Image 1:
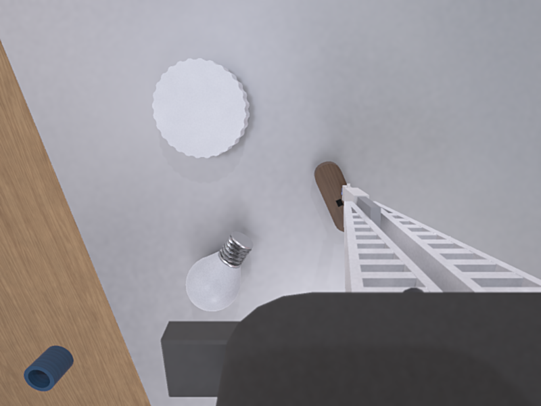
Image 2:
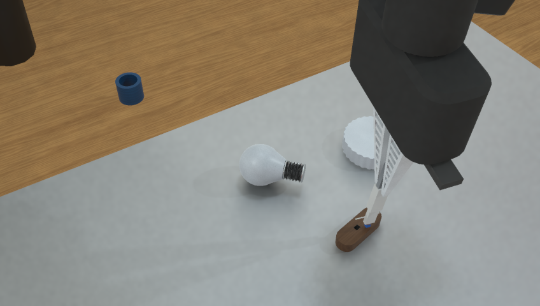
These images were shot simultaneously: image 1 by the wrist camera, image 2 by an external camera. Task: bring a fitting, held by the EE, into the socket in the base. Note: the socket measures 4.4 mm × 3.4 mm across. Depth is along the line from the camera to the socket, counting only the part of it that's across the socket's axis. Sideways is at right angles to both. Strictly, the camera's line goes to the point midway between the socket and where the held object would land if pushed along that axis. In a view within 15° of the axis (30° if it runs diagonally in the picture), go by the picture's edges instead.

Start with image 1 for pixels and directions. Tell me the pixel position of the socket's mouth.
(339, 202)
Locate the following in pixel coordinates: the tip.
(344, 191)
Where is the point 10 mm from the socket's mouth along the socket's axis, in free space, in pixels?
(341, 207)
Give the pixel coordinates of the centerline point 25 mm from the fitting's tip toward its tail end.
(351, 198)
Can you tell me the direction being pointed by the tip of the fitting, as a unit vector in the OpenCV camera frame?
[0.07, -0.18, 0.98]
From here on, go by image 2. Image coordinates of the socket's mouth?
(357, 227)
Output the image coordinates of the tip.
(367, 226)
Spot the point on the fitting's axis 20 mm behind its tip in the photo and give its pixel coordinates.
(373, 210)
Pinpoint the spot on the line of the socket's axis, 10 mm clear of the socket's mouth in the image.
(358, 219)
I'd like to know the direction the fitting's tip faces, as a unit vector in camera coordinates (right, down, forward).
[-0.12, 0.70, 0.71]
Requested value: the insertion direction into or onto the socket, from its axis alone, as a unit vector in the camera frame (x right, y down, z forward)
[-0.02, 0.69, 0.73]
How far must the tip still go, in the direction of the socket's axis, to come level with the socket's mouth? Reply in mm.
1.1 mm
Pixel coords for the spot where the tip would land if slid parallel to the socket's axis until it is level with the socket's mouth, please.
(366, 226)
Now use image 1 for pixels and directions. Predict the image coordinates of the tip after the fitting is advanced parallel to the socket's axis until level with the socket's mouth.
(343, 190)
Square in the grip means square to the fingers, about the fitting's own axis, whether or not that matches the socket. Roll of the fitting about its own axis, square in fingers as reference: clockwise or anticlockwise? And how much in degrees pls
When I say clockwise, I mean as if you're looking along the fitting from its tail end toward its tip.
Can't tell exactly from this view: somewhere between 31° clockwise and 8° anticlockwise. A closer look or another angle would help.
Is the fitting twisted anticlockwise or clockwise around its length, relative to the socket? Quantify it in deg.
Hard to tell from this view: probably between 37° clockwise and 2° anticlockwise. I'd look again from closer, or from another side.
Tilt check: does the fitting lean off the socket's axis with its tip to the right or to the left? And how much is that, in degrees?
4° left
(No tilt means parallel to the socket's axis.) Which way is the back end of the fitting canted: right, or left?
It's canted right.
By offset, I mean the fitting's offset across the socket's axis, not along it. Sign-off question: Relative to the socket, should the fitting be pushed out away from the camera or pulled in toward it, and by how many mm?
Out away from the camera, 5.8 mm
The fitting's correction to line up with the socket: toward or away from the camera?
Away
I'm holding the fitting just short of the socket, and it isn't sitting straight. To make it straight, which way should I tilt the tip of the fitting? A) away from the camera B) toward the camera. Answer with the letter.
B
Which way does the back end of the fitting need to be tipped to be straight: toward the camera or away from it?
The back end needs to be tipped away from the camera.
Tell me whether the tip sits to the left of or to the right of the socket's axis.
right
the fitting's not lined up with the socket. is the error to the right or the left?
to the right
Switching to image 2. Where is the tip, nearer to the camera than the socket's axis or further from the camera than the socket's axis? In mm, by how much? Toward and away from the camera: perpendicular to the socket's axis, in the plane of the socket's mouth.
2.8 mm further
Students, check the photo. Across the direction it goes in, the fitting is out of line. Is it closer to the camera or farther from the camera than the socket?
Farther
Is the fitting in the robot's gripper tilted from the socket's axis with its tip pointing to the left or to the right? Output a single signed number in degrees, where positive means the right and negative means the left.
-5
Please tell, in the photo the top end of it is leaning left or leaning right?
right
